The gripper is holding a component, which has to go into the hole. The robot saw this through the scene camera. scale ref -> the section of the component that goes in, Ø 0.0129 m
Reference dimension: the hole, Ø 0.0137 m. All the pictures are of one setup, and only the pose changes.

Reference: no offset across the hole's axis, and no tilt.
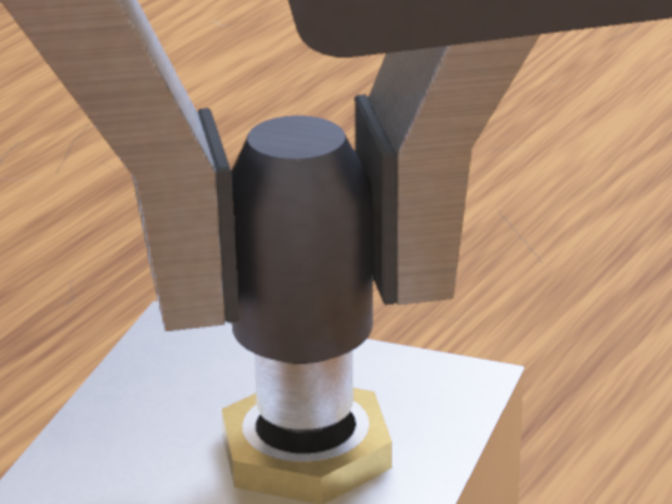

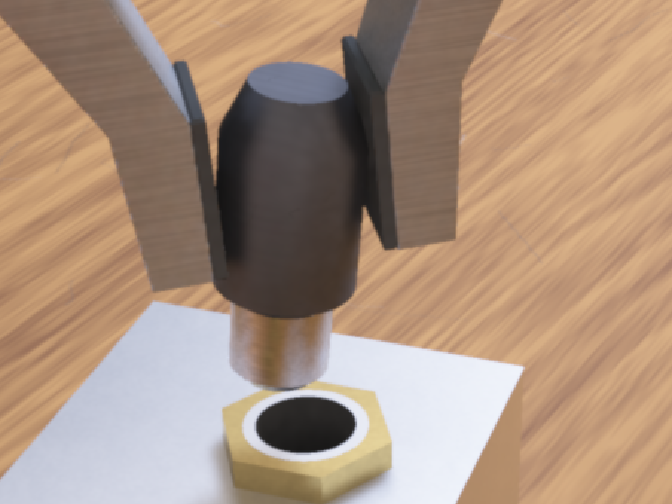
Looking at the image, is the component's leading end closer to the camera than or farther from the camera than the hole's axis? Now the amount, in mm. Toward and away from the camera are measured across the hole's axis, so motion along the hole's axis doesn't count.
Closer, 3 mm
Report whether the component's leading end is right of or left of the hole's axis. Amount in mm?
Left, 3 mm
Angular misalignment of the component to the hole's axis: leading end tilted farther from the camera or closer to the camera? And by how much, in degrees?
Closer, 1 degree
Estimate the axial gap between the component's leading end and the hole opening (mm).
10 mm

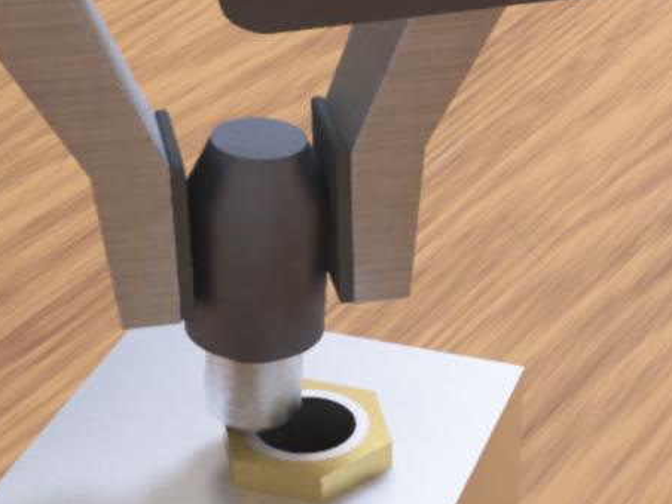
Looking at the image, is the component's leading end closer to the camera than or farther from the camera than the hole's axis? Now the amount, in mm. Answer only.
Farther, 3 mm
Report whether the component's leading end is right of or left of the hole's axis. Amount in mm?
Left, 7 mm
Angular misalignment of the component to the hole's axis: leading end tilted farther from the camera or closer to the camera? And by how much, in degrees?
0 degrees
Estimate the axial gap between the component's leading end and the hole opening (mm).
0 mm

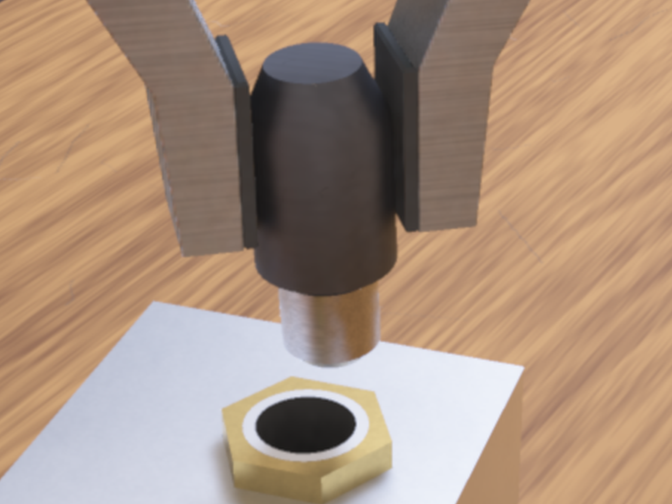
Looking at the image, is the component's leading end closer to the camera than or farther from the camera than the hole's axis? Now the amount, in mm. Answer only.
Farther, 1 mm
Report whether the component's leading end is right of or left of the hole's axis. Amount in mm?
Right, 4 mm
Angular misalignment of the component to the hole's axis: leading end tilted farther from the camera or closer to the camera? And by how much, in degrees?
0 degrees
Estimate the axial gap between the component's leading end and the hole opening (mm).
11 mm

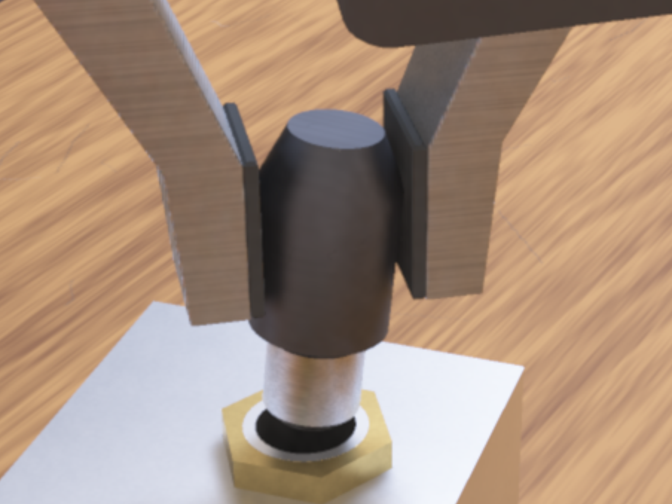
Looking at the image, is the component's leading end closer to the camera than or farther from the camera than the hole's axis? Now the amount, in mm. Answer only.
Closer, 1 mm
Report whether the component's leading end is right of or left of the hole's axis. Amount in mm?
Right, 1 mm
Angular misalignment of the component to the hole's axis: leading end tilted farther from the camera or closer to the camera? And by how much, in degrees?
Closer, 3 degrees
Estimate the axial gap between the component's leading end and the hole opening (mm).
3 mm

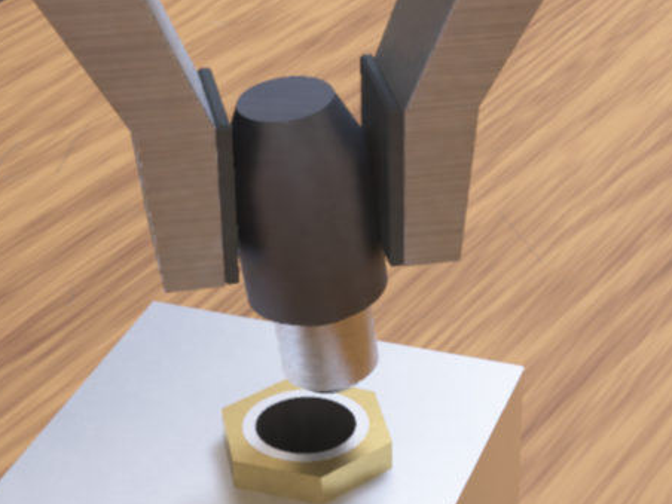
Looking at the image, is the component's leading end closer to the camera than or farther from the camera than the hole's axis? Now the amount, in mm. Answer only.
Farther, 1 mm
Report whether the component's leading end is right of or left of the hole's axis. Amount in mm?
Right, 4 mm
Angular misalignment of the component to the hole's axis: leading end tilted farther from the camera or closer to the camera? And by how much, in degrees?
Farther, 2 degrees
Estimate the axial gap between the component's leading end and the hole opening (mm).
7 mm

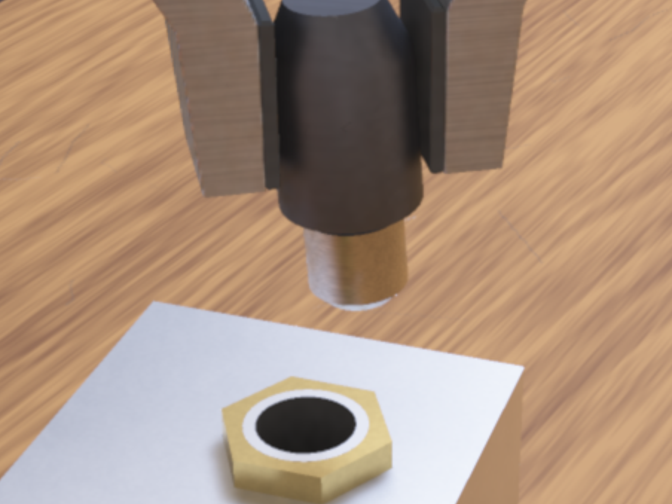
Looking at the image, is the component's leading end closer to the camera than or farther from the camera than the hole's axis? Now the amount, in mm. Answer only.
Farther, 2 mm
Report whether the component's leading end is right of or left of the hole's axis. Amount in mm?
Right, 8 mm
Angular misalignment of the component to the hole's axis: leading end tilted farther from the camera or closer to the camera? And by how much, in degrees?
Farther, 1 degree
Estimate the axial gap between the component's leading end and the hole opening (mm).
20 mm

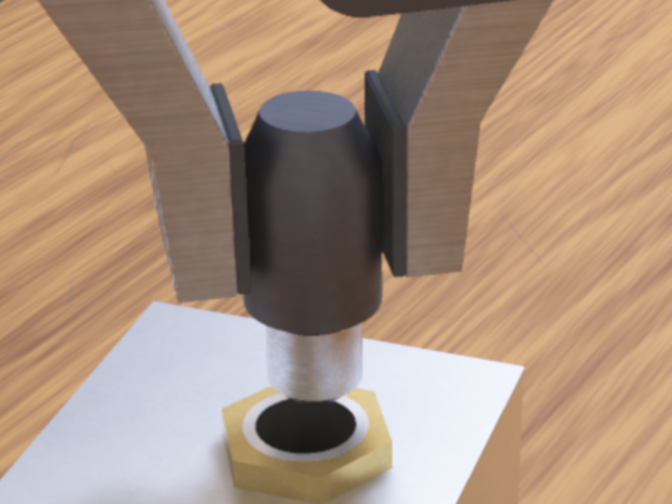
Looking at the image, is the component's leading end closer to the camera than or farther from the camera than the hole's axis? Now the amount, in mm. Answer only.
Farther, 5 mm
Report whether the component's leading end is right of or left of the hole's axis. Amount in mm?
Right, 1 mm
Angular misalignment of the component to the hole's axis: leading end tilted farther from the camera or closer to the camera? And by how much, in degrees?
0 degrees
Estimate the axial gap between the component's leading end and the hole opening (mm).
3 mm
